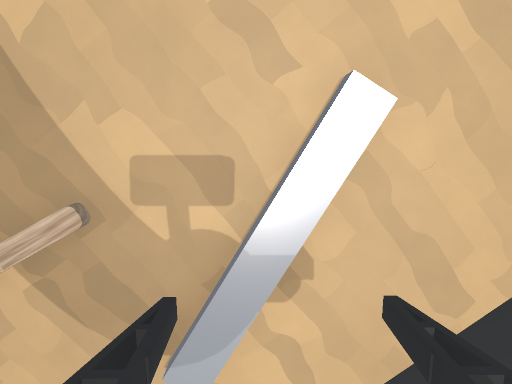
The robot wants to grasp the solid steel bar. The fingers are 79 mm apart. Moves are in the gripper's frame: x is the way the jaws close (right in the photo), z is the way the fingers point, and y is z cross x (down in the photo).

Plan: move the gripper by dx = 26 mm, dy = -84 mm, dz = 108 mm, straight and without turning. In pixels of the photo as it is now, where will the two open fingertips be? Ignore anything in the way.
[248, 106] and [365, 106]

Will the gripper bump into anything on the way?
Yes

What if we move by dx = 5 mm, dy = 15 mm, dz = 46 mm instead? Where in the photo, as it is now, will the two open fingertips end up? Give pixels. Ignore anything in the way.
[208, 287] and [355, 286]

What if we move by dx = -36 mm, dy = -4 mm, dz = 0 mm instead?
[80, 299] and [288, 298]
